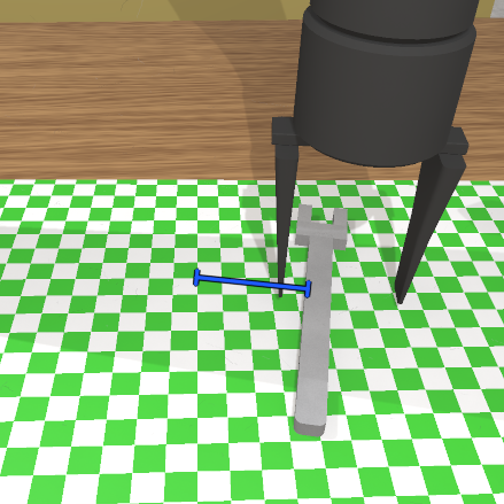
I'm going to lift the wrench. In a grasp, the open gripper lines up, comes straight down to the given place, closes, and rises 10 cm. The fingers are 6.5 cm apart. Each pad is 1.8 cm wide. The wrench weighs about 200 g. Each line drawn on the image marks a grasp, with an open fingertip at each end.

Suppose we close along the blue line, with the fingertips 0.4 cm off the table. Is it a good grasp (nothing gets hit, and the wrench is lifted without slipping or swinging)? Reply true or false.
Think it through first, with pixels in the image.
Open fingertips: (196, 277) and (307, 288)
Way in: a finger hits the wrench at (311, 291).
Answer: false
